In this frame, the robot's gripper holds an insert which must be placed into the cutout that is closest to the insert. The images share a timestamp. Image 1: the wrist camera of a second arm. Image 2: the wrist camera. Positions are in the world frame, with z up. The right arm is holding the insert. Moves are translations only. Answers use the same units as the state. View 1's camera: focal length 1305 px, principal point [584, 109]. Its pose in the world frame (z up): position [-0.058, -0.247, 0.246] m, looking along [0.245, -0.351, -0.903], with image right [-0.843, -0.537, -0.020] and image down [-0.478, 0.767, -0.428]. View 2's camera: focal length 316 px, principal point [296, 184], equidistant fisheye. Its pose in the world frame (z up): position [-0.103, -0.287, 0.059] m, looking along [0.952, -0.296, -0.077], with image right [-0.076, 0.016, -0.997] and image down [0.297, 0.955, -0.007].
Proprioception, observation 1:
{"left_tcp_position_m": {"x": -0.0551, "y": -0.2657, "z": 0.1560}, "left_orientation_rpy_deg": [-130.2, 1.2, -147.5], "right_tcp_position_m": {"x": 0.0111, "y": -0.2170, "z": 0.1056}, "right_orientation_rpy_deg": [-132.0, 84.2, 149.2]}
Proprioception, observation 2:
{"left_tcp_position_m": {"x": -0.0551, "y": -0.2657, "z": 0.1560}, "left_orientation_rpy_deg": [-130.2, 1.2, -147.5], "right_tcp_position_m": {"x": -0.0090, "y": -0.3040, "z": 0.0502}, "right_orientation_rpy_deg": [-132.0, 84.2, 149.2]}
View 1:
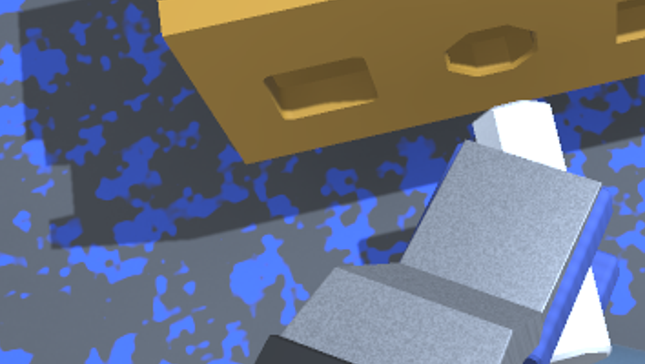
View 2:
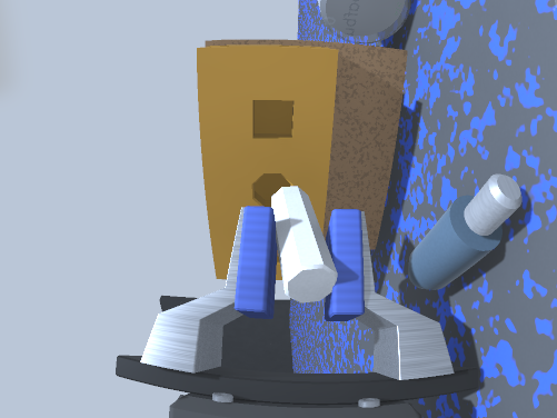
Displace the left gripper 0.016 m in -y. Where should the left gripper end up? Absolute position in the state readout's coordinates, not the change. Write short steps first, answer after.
Now at {"x": -0.0551, "y": -0.2657, "z": 0.1560}
Move by {"x": 0.0000, "y": -0.0160, "z": 0.0000}
x: -0.0551 + 0.0000 = -0.0551
y: -0.2657 - 0.0160 = -0.2817
z: 0.1560 + 0.0000 = 0.1560
Final answer: {"x": -0.0551, "y": -0.2817, "z": 0.1560}
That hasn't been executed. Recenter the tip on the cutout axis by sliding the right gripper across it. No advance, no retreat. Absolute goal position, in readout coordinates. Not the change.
{"x": -0.0084, "y": -0.3034, "z": 0.0562}
